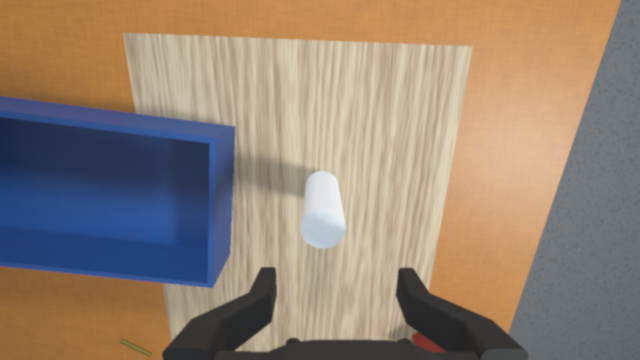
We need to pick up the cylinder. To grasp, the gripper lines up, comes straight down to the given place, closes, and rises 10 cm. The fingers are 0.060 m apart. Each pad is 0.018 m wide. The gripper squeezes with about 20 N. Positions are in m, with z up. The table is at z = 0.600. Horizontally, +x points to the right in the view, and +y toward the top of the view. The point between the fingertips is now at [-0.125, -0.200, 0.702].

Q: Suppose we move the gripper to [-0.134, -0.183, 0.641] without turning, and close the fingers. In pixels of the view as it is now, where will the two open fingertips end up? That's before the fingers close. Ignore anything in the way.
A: [273, 202] and [362, 203]

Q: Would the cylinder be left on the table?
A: No

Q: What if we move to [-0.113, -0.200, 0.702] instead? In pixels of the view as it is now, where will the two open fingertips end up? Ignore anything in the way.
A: [300, 282] and [420, 282]

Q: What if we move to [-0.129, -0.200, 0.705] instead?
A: [267, 286] and [389, 286]

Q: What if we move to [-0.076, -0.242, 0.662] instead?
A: [360, 297] and [450, 297]

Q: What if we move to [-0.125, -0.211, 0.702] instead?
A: [277, 301] and [395, 301]
